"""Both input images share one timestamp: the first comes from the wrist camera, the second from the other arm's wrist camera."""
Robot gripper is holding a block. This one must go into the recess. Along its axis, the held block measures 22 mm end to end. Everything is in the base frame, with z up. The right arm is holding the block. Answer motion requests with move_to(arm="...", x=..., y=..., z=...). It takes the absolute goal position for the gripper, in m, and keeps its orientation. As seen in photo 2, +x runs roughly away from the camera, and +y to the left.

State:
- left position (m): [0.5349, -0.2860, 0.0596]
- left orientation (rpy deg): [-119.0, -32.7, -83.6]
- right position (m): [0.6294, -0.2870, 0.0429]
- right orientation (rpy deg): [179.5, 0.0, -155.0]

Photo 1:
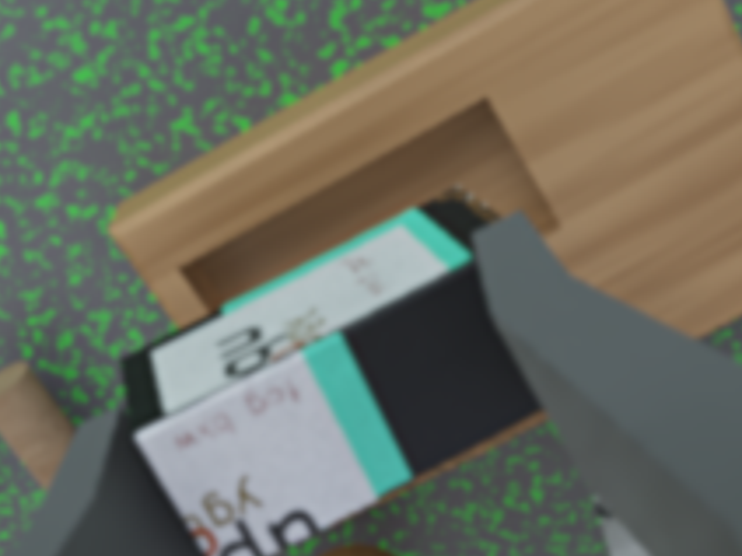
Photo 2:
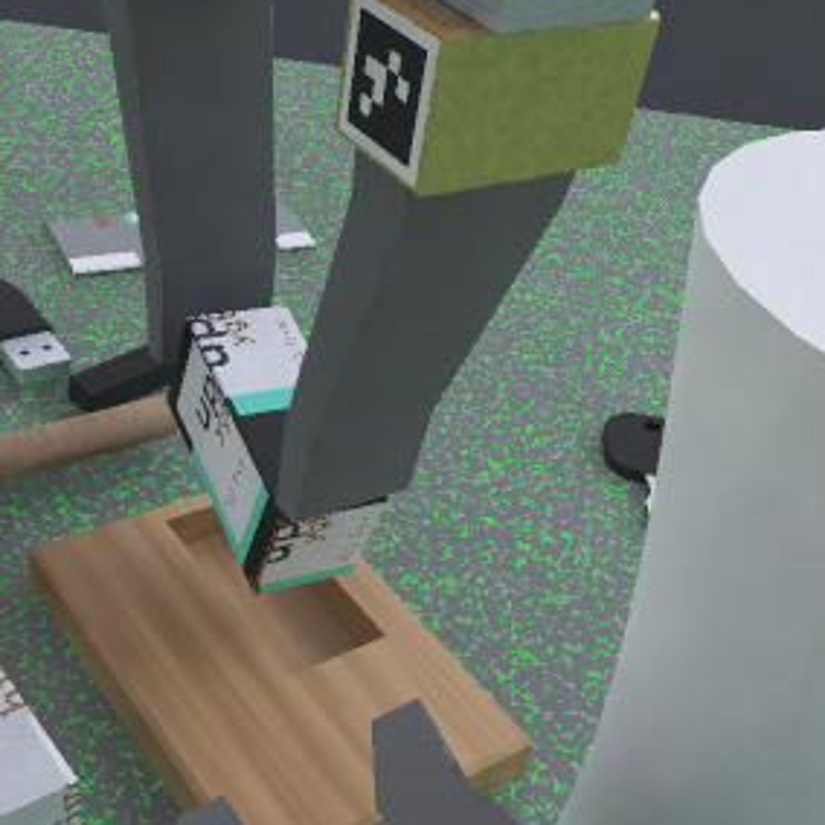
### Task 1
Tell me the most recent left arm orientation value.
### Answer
[-119.0, -32.7, -83.6]
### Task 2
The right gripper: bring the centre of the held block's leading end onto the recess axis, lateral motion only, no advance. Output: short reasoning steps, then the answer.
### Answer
Now at [0.6294, -0.2870, 0.0429]
Move by [-0.0058, -0.0035, 0.0000]
x: 0.6294 - 0.0058 = 0.6236
y: -0.2870 - 0.0035 = -0.2905
z: 0.0429 + 0.0000 = 0.0429
Answer: move_to(arm="right", x=0.6236, y=-0.2905, z=0.0429)
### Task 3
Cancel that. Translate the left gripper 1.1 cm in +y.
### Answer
move_to(arm="left", x=0.5349, y=-0.2750, z=0.0596)
